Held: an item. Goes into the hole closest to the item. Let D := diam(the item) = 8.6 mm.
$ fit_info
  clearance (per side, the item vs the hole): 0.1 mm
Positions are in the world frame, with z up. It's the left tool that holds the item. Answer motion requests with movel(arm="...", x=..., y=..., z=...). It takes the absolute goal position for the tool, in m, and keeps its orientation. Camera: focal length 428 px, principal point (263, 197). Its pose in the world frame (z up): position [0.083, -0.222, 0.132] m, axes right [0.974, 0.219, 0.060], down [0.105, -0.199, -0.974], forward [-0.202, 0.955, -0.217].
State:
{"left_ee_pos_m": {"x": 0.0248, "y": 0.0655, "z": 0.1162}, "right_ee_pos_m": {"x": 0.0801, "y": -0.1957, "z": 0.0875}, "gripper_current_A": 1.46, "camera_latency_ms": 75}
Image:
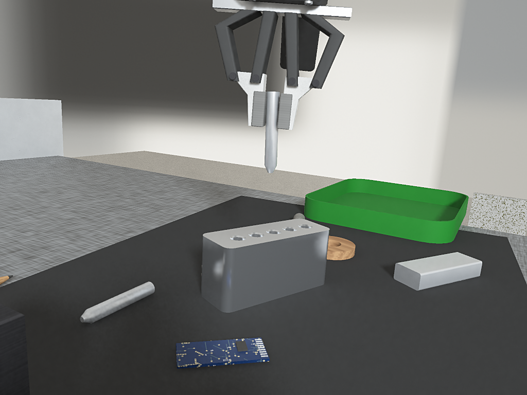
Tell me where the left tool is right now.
{"x": 0.0248, "y": 0.0655, "z": 0.1162}
